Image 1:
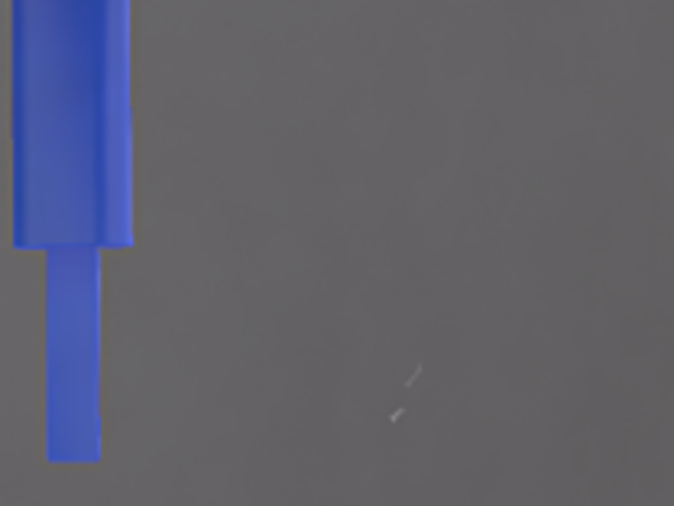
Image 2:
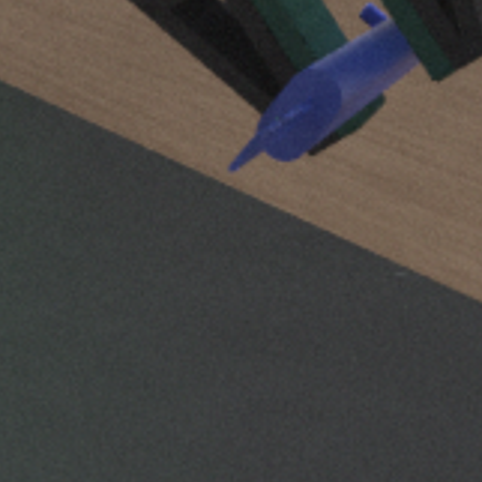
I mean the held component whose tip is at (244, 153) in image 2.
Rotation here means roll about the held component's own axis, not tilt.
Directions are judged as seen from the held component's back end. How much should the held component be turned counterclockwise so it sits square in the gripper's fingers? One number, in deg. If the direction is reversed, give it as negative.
18

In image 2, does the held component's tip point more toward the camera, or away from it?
toward

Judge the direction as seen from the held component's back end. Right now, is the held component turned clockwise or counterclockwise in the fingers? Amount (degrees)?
18 degrees clockwise
